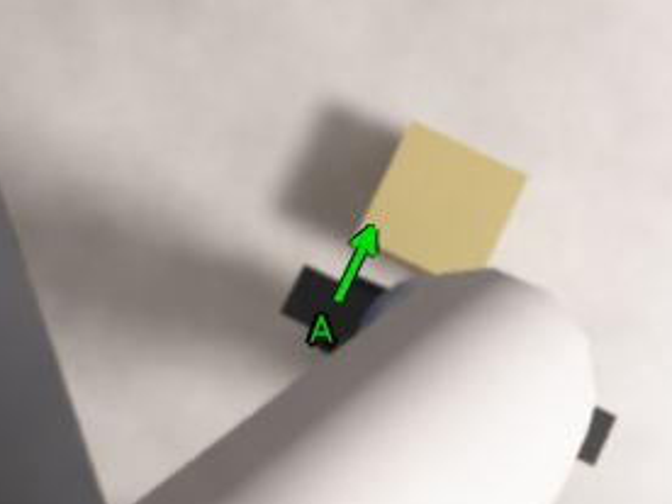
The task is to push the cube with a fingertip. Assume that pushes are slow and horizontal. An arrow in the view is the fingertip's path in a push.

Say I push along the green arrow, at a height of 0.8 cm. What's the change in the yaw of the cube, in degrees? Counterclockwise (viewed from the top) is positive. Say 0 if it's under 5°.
-10
